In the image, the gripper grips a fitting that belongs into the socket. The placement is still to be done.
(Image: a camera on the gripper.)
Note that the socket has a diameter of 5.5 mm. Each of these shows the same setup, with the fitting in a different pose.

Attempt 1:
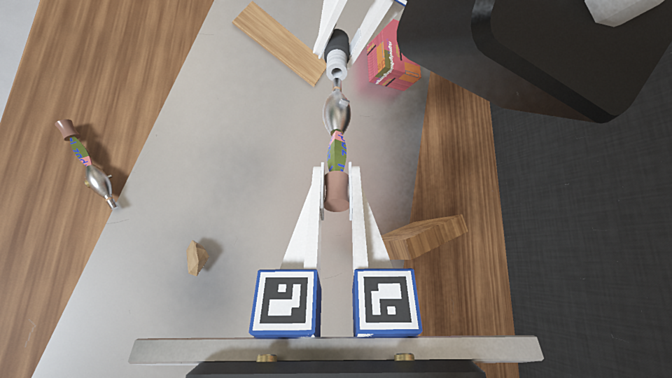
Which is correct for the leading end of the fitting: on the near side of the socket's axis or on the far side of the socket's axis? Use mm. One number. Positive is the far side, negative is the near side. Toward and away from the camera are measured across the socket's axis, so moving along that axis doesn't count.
3

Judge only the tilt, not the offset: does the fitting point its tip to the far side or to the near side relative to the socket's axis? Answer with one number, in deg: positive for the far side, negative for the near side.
0.0

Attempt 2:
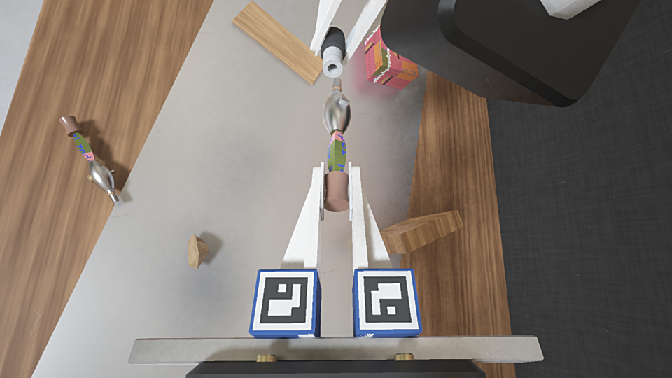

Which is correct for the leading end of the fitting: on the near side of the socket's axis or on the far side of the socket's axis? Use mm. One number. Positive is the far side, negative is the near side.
1

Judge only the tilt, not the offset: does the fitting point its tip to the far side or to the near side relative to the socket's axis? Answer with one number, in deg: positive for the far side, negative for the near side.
0.0

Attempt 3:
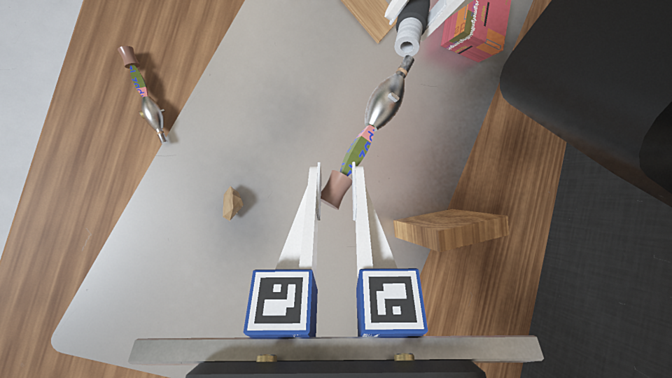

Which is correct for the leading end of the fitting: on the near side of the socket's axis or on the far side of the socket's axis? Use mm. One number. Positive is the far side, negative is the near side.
3

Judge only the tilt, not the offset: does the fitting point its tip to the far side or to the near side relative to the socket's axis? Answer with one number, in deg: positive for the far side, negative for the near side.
-10.7

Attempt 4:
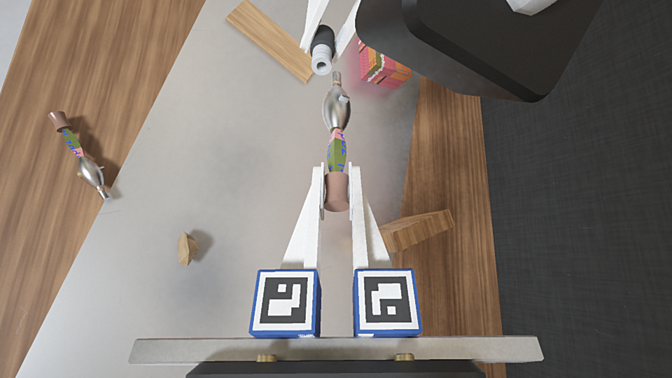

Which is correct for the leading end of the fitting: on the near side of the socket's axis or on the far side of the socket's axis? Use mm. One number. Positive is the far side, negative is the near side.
-3

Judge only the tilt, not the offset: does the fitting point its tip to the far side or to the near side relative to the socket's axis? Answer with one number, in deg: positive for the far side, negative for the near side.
-3.9
